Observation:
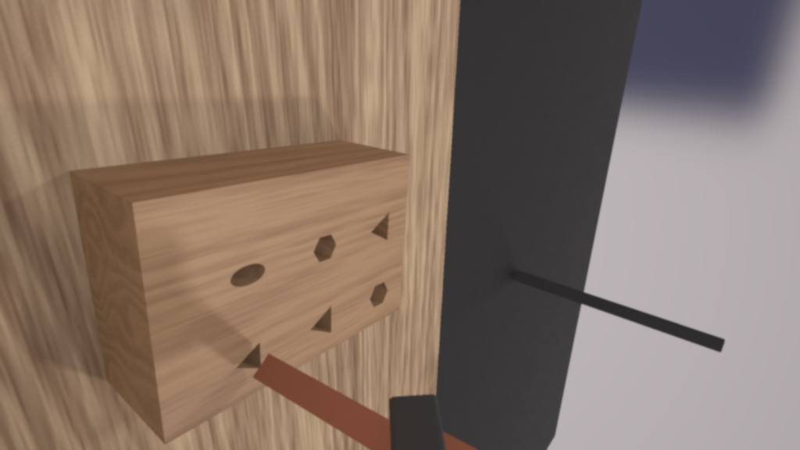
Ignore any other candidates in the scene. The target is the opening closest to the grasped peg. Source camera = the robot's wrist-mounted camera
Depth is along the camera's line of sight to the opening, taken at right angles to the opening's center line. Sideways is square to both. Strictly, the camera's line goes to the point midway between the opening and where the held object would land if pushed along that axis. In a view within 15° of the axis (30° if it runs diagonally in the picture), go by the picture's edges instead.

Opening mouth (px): (252, 359)
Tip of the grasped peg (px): (265, 368)
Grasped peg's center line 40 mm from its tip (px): (368, 428)
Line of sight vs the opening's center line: 47°
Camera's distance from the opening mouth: 15.0 cm
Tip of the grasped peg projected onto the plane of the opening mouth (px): (253, 359)
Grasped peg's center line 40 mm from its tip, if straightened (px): (364, 438)
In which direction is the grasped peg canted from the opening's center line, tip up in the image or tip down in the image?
Down
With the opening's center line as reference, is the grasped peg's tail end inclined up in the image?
Yes
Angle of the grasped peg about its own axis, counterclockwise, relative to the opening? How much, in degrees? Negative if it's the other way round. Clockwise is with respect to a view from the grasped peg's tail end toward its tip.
+9
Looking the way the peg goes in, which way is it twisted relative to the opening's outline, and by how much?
Counterclockwise, 9°
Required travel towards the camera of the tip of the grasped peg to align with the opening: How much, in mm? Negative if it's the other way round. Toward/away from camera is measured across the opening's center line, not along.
+0.4
